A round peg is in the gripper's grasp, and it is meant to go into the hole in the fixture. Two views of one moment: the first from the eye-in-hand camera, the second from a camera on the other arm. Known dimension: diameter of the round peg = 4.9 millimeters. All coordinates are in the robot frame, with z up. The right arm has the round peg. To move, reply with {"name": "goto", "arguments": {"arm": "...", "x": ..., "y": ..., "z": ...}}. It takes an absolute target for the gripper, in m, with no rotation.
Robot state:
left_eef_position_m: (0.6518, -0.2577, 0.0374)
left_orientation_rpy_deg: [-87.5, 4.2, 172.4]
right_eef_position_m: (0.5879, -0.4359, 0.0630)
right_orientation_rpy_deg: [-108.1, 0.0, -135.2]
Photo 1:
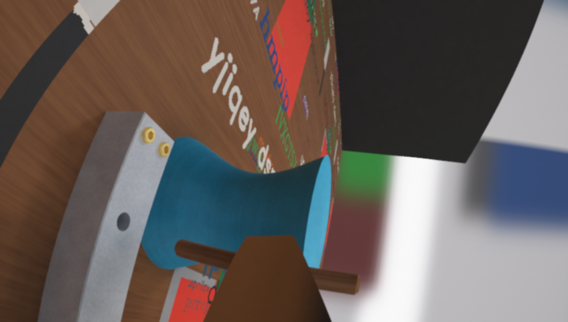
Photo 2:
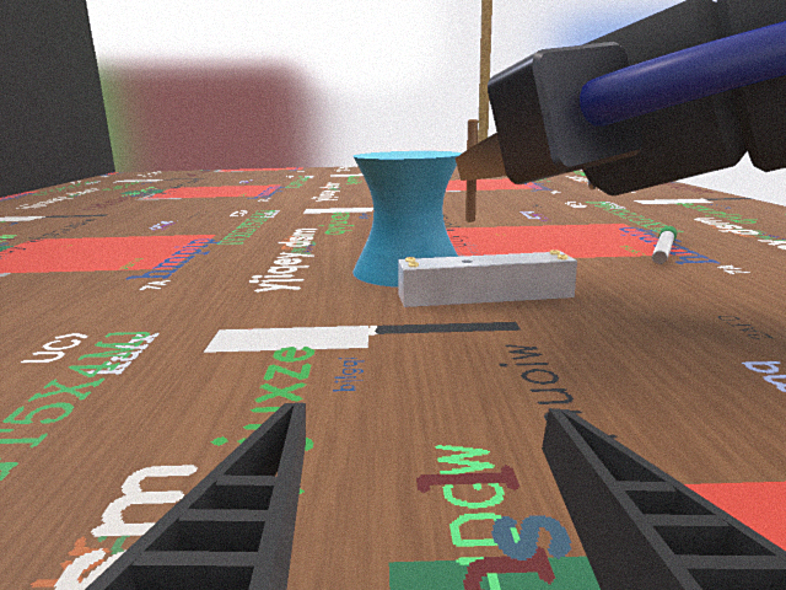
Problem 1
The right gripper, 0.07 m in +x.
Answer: {"name": "goto", "arguments": {"arm": "right", "x": 0.6579, "y": -0.4359, "z": 0.0630}}
